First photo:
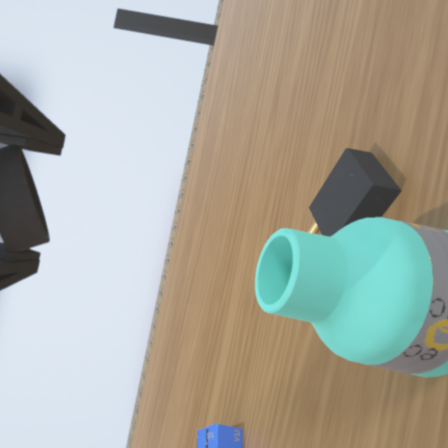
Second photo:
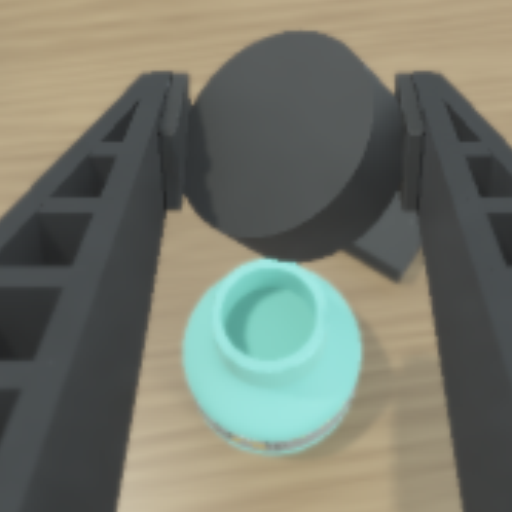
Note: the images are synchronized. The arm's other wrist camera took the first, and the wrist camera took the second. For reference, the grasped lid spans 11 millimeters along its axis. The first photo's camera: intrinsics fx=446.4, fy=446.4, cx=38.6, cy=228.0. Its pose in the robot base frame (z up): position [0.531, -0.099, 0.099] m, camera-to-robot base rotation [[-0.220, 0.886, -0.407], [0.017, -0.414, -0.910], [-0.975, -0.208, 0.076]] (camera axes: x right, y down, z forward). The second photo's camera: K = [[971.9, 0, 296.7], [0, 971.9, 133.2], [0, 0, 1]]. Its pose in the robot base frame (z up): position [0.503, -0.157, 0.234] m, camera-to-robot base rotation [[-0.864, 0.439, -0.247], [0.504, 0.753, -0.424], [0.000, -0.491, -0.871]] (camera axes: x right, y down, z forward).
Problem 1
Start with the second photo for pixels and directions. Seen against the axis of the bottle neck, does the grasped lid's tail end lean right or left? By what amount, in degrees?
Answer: 29° left
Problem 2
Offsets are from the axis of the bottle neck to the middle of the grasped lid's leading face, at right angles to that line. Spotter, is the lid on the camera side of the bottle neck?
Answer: Yes
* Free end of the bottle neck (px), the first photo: [274, 269]
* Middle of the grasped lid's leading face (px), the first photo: [34, 192]
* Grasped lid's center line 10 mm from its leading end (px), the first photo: [1, 203]
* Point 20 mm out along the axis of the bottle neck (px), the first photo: [202, 254]
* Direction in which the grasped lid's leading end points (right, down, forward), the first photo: [0.95, -0.30, -0.09]
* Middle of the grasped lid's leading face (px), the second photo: [311, 161]
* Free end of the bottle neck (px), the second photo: [269, 313]
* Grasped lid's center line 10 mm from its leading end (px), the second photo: [275, 133]
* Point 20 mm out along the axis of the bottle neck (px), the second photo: [266, 278]
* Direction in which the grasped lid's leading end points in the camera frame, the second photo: [0.49, 0.40, 0.77]
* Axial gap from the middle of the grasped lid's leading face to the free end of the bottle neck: 70.8 mm
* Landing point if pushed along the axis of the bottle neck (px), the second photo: [306, 322]
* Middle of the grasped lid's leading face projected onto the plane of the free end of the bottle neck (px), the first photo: [284, 244]
